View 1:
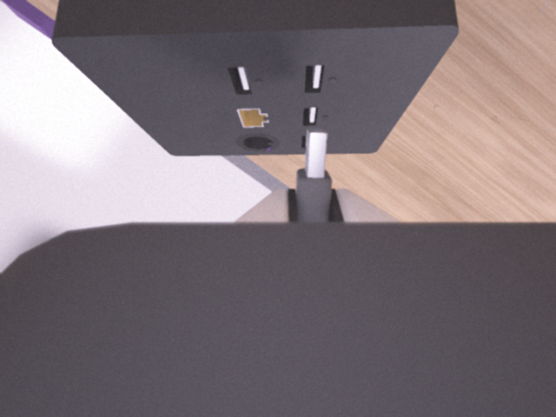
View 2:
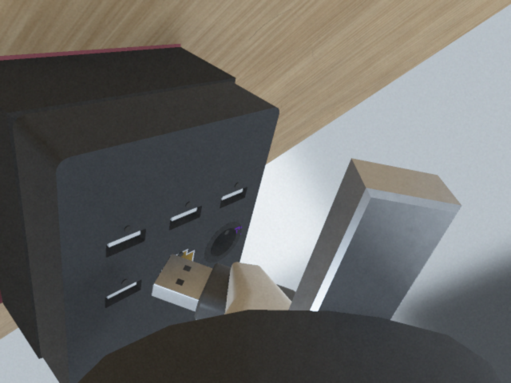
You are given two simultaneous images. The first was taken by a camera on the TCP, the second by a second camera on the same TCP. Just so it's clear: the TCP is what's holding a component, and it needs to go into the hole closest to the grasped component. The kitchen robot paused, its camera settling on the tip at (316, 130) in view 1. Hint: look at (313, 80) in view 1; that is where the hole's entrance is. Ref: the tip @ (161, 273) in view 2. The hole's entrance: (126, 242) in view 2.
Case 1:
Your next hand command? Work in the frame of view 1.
Tilt the component's back end 5° to the right and 31° toward the viewer, pivoting on its tip. Roll it 2° anticlockwise, as seen from its back end. Shift the component 1 mm toward the viewer. Then slide it straight in.
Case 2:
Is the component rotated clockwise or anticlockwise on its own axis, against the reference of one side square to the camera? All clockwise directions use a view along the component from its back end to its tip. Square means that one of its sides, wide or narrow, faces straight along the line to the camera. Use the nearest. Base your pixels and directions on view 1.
Clockwise
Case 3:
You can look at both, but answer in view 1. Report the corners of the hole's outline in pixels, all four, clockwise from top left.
(306, 65), (324, 65), (320, 92), (304, 93)
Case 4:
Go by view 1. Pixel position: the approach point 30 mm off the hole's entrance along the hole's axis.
(316, 182)
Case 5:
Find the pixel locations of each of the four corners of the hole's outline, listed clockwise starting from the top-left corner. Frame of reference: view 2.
(106, 244), (146, 228), (145, 241), (105, 258)
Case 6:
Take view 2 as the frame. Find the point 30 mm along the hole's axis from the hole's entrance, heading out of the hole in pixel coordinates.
(196, 314)
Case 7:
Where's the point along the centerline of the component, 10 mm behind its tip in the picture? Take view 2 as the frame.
(197, 286)
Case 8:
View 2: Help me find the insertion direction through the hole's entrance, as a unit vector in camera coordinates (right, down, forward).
[-0.70, -0.52, 0.49]
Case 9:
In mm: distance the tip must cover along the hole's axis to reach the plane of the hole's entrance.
15 mm
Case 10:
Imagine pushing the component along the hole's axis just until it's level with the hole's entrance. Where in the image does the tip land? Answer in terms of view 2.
(129, 240)
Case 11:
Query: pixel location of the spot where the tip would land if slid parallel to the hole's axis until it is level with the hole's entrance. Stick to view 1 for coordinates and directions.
(315, 81)
